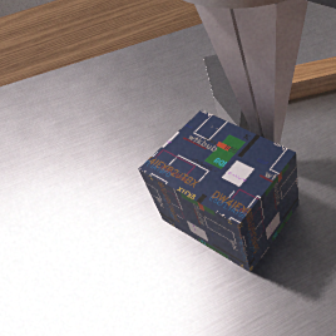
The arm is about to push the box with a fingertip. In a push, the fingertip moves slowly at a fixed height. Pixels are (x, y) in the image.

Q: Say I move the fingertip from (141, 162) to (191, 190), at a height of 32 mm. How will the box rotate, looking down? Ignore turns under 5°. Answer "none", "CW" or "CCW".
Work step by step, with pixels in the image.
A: In the image, it goes mostly right.
The center of mass is at (225, 188). Projected to the push's height, it's at (223, 182).
The push's line passes below the center of mass.
Pushing right, below the center of mass, turns it counterclockwise.
Answer: CCW
